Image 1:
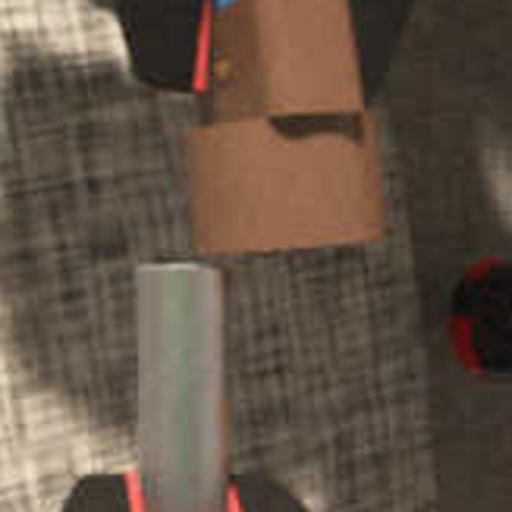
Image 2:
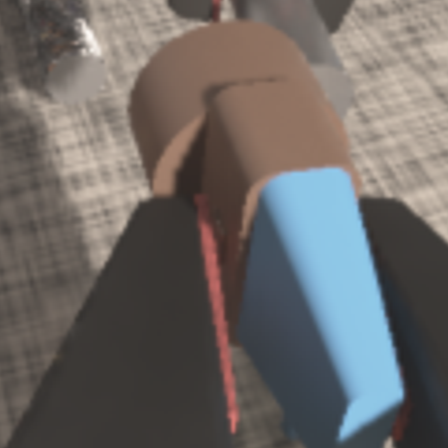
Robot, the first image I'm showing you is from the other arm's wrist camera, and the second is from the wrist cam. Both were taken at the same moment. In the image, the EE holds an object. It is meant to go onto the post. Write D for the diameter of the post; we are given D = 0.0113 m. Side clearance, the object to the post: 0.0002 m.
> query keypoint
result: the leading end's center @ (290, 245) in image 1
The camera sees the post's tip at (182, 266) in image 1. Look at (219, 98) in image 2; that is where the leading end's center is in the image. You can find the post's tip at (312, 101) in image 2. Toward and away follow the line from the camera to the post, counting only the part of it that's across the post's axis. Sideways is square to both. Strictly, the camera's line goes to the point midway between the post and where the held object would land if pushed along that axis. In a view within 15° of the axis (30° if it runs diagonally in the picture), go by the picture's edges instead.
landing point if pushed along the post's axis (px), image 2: (216, 87)
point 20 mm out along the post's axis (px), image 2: (354, 206)
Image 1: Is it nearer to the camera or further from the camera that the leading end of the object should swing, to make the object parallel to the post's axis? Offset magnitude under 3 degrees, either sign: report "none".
none
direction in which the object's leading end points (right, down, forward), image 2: [-0.16, -0.63, 0.76]
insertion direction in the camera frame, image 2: [-0.07, -0.63, 0.77]
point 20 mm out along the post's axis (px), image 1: (176, 98)
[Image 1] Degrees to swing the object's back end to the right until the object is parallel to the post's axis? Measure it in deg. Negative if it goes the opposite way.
+4.8
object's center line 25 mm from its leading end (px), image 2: (281, 240)
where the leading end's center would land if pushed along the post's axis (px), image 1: (290, 265)
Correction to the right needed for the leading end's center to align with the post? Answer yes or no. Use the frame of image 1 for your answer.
no
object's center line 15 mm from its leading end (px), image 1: (275, 121)
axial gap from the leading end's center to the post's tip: 2.3 mm
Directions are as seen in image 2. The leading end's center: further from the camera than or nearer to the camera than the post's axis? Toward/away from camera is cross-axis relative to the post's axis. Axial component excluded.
nearer
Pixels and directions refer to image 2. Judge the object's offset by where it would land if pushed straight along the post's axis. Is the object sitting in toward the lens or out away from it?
in
